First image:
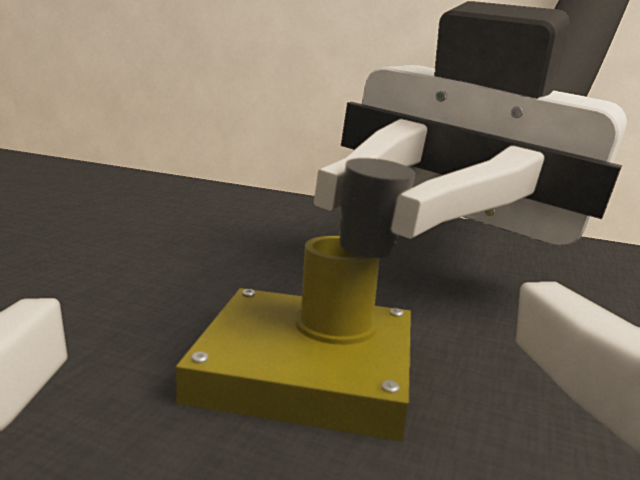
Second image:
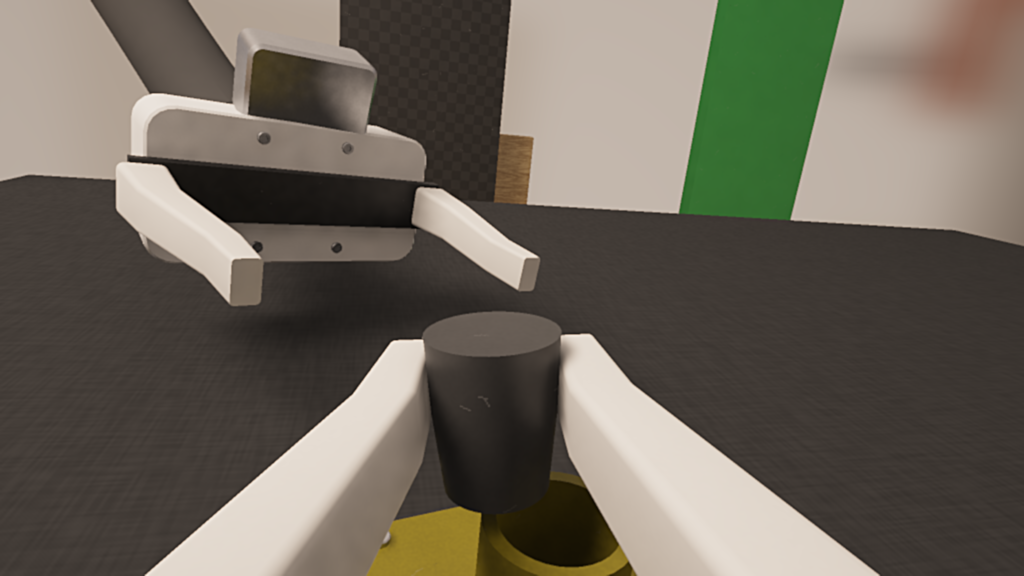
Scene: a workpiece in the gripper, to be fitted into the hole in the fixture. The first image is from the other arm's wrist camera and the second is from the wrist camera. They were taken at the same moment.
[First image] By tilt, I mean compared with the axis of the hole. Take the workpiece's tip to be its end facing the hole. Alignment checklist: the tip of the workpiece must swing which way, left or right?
right
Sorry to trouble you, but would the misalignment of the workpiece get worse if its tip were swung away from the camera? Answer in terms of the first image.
Yes
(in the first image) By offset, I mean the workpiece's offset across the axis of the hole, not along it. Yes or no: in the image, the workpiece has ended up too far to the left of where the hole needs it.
No
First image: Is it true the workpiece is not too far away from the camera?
Yes
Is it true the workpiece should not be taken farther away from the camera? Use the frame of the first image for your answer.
No
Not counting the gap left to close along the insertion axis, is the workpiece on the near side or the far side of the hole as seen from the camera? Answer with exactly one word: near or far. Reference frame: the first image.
near
